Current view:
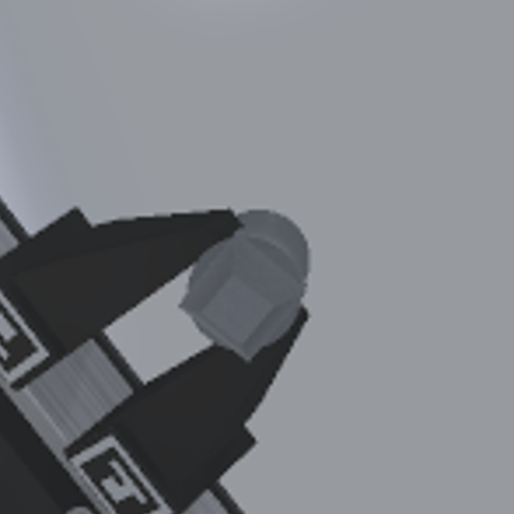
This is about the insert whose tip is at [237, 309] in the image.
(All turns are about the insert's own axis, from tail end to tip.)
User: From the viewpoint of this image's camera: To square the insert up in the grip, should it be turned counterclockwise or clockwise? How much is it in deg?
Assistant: Clockwise, 14°
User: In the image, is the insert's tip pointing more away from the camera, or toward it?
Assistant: Toward
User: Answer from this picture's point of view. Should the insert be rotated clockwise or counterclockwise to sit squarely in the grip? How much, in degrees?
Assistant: Clockwise, 14°
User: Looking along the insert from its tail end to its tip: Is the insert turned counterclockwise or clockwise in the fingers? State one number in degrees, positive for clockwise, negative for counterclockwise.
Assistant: 14
